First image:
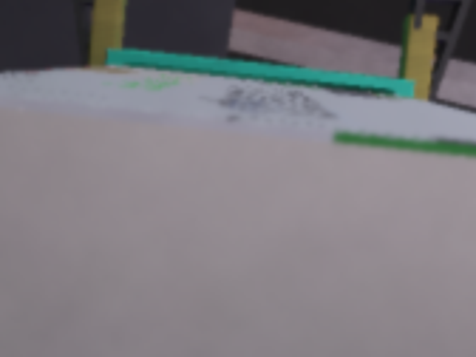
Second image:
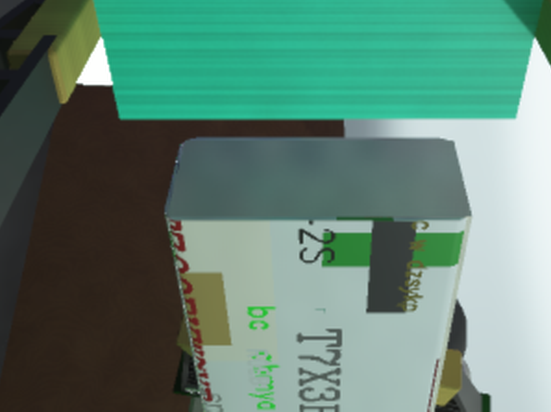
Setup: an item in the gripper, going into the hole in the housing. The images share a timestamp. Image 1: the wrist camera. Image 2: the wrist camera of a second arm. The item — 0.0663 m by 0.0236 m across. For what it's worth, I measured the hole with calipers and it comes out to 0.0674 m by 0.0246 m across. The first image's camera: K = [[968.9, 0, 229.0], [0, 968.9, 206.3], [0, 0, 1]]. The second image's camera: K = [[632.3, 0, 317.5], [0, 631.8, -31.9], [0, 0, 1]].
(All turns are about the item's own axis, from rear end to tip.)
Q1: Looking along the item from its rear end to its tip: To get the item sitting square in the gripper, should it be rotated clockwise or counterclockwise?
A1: Counterclockwise

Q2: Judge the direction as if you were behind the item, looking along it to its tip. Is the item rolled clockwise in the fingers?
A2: Yes

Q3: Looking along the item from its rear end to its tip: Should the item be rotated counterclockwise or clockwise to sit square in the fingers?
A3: Counterclockwise
